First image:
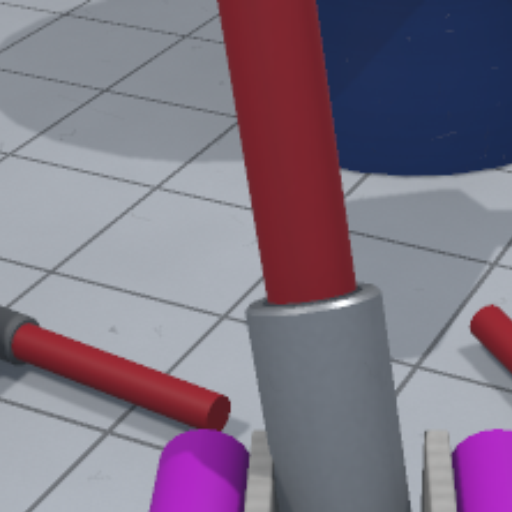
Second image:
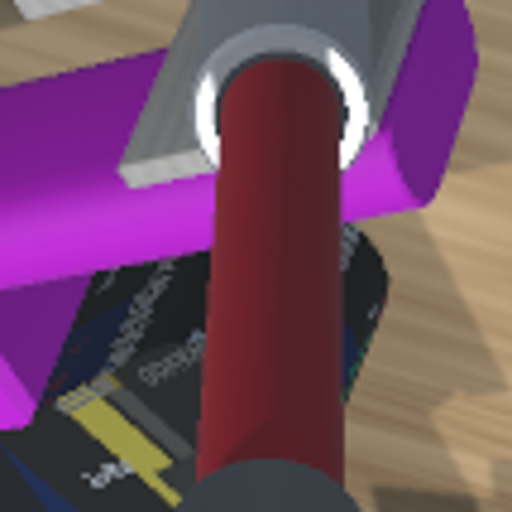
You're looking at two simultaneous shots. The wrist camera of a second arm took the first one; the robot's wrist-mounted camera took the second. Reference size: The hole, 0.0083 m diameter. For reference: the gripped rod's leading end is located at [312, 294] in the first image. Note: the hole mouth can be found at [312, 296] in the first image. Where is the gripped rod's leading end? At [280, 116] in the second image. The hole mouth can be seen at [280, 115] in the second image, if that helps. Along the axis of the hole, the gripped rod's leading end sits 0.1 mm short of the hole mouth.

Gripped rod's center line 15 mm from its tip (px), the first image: [281, 99]
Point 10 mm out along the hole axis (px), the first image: [292, 168]
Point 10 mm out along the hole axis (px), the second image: [278, 192]
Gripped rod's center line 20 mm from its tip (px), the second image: [275, 278]
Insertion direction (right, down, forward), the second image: [0.03, -0.65, 0.76]
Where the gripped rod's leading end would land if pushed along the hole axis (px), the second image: [280, 115]
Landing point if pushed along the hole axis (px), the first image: [312, 296]
